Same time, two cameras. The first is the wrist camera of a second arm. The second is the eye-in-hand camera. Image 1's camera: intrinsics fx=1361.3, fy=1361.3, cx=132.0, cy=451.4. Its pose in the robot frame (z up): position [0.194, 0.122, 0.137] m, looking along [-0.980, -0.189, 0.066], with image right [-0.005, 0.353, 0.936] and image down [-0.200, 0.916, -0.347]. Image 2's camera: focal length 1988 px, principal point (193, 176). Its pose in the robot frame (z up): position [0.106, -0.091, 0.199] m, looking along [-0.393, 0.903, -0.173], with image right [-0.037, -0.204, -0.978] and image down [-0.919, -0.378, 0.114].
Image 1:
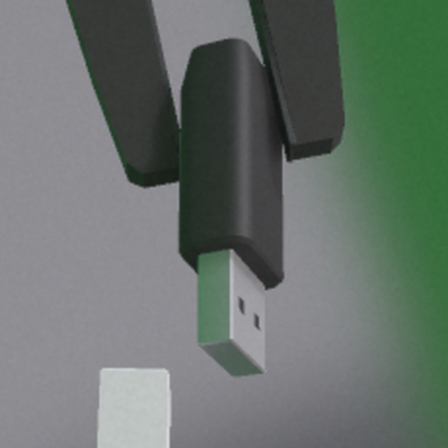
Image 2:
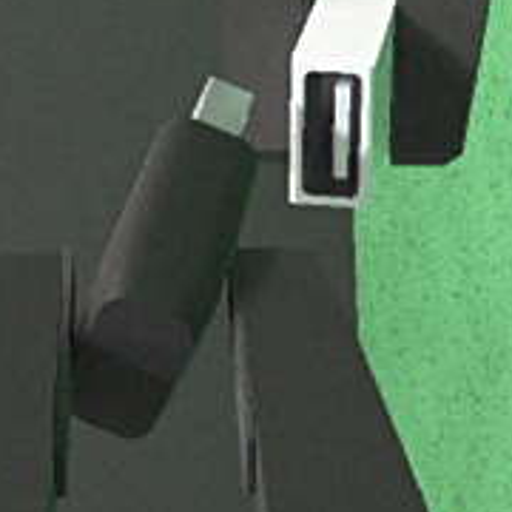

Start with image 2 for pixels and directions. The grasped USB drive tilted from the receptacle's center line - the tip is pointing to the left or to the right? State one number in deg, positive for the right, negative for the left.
-3
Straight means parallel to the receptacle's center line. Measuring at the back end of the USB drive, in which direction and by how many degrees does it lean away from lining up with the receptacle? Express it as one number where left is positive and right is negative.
-3°
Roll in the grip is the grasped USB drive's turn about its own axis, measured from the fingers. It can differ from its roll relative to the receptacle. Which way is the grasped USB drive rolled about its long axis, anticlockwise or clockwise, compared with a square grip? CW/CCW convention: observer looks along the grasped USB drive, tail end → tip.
clockwise
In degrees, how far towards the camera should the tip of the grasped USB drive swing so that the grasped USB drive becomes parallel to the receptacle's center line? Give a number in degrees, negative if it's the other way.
-5
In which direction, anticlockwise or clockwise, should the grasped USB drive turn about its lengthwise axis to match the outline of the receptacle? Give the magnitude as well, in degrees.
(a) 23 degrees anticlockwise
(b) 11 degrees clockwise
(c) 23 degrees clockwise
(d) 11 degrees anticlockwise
a
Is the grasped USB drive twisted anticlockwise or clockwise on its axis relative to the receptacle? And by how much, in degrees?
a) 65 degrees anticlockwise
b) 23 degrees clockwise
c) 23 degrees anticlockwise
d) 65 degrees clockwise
b
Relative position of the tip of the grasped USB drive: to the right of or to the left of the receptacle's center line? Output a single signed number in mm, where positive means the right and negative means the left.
-10.9
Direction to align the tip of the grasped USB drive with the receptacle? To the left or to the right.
right
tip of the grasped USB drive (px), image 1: (232, 360)
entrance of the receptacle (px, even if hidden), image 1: (137, 384)
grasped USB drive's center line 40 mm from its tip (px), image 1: (232, 72)
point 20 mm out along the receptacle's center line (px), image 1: (143, 229)
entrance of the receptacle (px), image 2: (331, 134)
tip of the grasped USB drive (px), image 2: (210, 134)
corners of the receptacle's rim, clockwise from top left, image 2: (306, 72), (359, 76), (355, 195), (304, 191)
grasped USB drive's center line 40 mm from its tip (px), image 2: (128, 365)
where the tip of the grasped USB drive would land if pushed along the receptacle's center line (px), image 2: (216, 121)
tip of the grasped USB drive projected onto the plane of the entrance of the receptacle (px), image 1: (231, 385)
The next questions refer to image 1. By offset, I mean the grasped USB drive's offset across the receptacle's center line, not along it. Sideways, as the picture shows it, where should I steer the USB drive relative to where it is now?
Further left
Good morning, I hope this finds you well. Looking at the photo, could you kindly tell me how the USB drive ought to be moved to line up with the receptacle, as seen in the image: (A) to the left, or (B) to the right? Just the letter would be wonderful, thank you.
A
